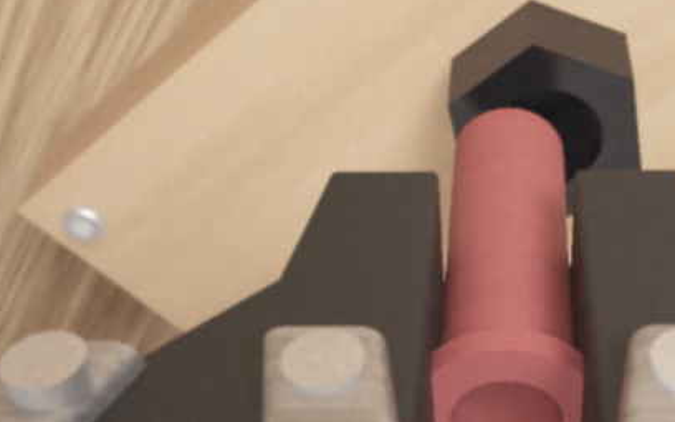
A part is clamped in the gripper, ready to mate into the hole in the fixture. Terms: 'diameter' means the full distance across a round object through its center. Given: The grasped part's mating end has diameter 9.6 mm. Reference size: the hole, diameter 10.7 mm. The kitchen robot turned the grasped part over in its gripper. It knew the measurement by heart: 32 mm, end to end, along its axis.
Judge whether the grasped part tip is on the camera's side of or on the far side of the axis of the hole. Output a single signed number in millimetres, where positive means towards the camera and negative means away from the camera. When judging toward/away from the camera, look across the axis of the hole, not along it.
3

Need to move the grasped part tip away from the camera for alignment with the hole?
yes

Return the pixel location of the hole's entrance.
[547, 139]

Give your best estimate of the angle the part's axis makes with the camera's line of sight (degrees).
33

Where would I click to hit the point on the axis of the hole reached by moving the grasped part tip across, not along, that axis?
[549, 179]

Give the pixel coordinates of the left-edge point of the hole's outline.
[491, 140]

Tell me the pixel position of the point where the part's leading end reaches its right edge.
[562, 154]

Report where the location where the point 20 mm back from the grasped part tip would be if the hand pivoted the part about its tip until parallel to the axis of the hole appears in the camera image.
[508, 305]

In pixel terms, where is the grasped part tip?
[508, 156]

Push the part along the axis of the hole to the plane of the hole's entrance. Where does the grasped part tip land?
[508, 116]

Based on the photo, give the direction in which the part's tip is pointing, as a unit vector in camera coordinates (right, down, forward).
[0.01, -0.67, 0.75]
